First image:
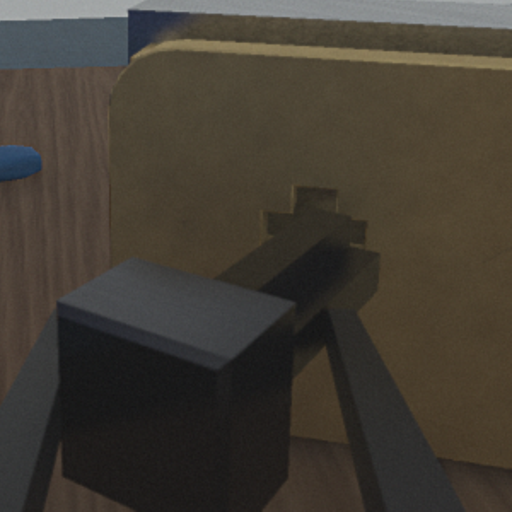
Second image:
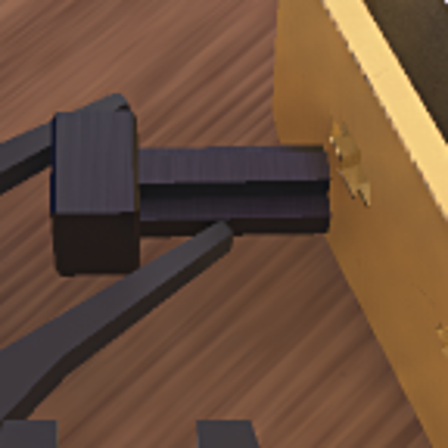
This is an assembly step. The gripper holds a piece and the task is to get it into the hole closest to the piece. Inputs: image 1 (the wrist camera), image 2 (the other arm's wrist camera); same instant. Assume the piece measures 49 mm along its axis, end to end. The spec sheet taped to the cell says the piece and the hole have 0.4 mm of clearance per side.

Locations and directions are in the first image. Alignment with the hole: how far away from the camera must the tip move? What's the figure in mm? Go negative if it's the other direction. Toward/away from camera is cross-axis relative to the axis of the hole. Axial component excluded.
-0.3
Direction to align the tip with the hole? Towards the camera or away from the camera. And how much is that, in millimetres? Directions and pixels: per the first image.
0.3 mm towards
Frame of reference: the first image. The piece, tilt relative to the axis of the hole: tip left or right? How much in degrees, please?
19° right
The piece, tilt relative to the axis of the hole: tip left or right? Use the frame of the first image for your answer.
Right
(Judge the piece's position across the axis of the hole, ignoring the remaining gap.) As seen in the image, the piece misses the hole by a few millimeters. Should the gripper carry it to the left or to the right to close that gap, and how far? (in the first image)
To the left, 3.3 mm
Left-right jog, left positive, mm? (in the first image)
3.3 mm
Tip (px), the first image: [330, 260]
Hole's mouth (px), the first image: [312, 236]
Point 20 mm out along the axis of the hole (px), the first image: [298, 296]
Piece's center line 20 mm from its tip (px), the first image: [267, 313]
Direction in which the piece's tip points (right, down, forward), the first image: [0.53, -0.20, 0.83]
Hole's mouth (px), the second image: [349, 161]
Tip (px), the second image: [325, 188]
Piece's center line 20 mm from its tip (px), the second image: [215, 191]
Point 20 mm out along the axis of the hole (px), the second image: [248, 196]
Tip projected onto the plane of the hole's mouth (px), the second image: [356, 178]
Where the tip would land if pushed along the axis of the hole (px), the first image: [333, 243]
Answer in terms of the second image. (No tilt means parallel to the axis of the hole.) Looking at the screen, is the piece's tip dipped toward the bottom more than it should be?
Yes
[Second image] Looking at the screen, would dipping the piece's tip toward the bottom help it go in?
No
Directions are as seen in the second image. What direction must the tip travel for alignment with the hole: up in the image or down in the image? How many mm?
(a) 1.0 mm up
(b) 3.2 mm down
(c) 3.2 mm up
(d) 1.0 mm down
c
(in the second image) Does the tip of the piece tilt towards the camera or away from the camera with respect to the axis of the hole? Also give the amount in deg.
8° towards
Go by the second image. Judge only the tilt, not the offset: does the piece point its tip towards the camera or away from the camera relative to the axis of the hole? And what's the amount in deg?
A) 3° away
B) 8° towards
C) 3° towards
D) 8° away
B
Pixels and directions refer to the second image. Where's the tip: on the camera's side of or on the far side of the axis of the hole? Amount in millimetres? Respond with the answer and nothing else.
0.9 mm to the camera's side
